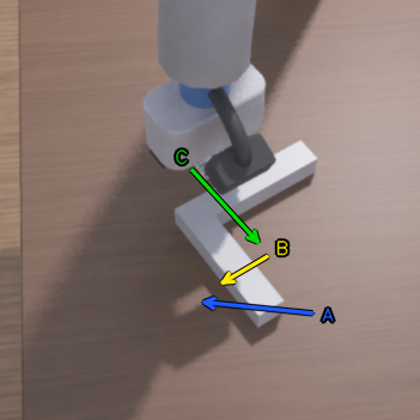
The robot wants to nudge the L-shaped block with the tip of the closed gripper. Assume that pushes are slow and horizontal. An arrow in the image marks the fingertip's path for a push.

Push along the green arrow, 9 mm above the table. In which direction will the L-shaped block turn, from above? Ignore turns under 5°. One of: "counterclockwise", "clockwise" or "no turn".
no turn
